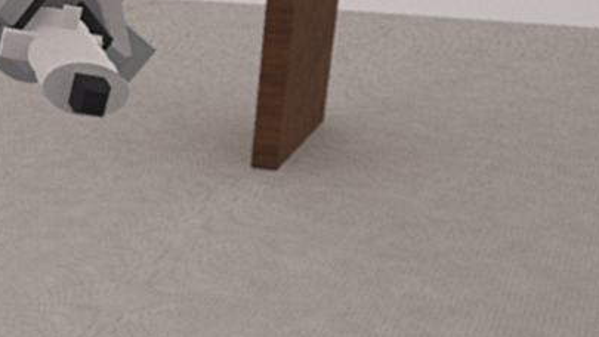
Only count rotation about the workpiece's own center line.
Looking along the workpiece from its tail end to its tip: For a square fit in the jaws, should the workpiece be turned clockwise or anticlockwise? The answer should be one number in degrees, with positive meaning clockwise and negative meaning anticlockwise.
-27.9
